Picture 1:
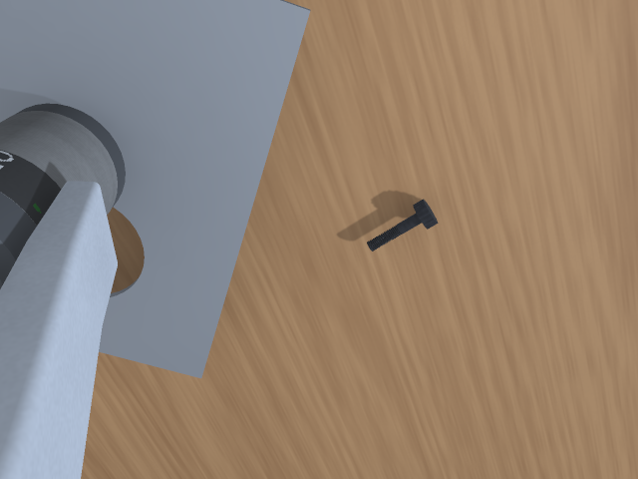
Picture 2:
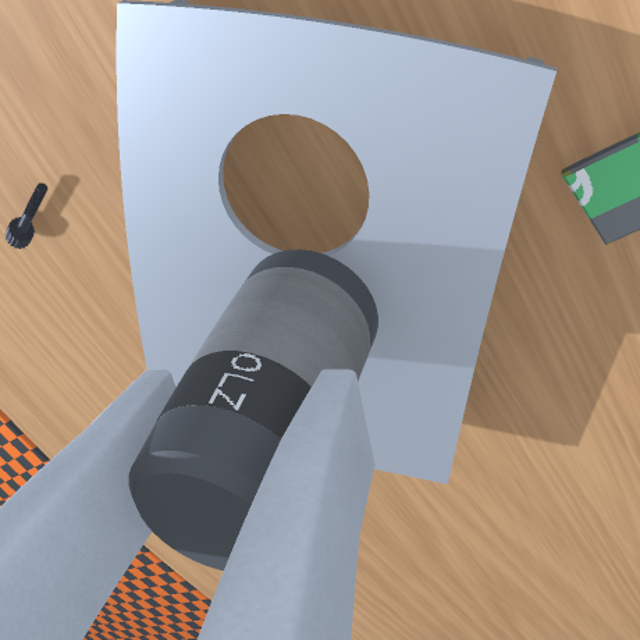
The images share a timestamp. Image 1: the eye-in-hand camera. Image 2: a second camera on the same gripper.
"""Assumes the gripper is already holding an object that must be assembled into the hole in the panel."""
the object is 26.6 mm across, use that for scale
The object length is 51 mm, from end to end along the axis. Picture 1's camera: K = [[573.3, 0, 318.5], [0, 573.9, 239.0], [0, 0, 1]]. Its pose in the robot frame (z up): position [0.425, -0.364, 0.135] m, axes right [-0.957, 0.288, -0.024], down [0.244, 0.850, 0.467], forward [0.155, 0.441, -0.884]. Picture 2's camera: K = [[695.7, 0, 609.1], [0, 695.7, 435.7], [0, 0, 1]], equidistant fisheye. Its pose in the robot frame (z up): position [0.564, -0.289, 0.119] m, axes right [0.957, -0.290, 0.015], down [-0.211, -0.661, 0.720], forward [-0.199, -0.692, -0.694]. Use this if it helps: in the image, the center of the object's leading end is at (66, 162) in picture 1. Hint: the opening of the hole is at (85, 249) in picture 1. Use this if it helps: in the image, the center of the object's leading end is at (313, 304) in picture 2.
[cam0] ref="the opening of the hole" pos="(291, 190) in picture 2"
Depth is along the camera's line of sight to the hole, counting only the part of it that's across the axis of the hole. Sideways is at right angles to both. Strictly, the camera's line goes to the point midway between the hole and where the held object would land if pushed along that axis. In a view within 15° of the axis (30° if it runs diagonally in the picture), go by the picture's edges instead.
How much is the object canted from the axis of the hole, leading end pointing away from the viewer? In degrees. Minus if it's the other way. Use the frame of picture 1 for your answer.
+1
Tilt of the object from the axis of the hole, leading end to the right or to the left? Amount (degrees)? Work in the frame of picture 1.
1° left
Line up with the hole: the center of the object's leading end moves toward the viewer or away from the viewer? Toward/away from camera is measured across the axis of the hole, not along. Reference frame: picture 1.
Away
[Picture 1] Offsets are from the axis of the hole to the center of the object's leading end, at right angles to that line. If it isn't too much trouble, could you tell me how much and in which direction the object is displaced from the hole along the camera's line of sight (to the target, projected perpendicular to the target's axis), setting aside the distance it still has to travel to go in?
16 mm toward the camera
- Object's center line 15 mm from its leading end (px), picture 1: (36, 188)
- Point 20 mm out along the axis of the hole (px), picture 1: (47, 295)
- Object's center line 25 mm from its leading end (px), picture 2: (265, 397)
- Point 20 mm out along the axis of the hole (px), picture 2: (245, 252)
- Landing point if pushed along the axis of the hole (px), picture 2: (316, 298)
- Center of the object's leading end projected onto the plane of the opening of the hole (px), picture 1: (69, 159)
